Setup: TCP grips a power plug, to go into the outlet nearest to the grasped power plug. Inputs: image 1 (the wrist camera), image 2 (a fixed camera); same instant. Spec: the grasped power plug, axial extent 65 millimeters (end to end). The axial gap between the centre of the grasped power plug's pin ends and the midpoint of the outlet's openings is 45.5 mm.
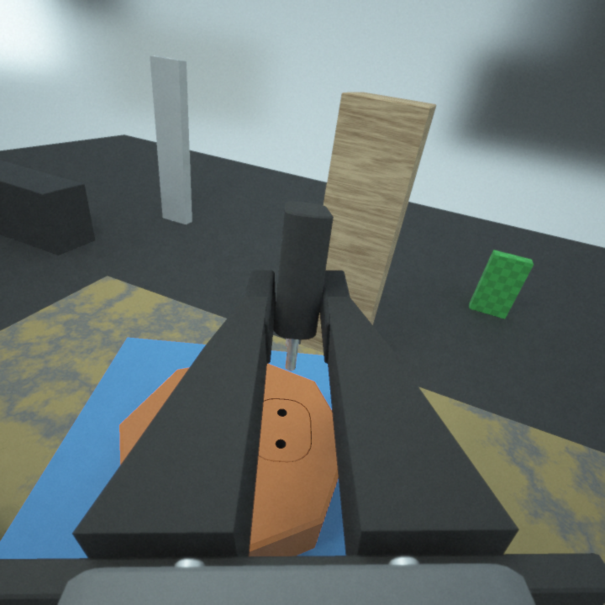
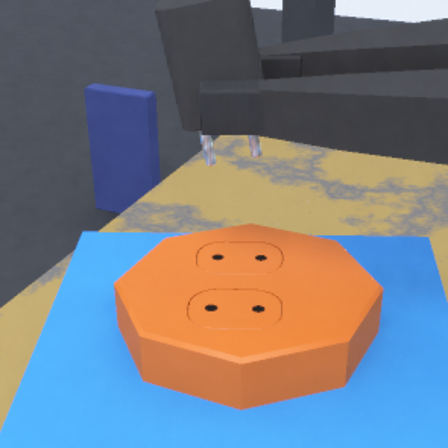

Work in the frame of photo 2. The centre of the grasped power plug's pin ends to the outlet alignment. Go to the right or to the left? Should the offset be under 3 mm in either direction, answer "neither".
neither

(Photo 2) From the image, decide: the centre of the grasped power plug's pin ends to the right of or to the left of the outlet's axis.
Left

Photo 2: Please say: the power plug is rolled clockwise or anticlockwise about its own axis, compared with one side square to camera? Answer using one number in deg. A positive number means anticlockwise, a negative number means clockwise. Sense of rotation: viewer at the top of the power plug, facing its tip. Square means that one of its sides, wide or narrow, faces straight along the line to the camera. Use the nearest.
-7.2

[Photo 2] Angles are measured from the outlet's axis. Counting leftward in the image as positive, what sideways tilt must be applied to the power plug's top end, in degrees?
-11.0°

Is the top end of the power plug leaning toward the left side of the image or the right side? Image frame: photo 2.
Left side

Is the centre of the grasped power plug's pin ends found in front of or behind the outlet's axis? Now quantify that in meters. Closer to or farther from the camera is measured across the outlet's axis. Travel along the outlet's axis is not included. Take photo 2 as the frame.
0.0006 m in front
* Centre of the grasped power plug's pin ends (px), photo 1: [290, 357]
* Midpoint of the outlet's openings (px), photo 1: [281, 427]
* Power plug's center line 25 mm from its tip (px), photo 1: [296, 305]
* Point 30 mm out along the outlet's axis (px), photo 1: [287, 385]
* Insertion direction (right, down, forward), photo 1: [-0.13, 0.83, 0.54]
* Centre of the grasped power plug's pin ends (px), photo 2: [234, 160]
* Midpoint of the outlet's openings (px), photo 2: [239, 257]
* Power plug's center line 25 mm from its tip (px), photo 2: [221, 101]
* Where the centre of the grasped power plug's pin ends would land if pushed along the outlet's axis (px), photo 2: [234, 258]
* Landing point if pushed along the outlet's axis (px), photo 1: [280, 423]

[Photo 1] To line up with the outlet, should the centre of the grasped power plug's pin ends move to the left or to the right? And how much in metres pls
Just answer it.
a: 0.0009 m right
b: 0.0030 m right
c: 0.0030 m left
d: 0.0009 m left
a
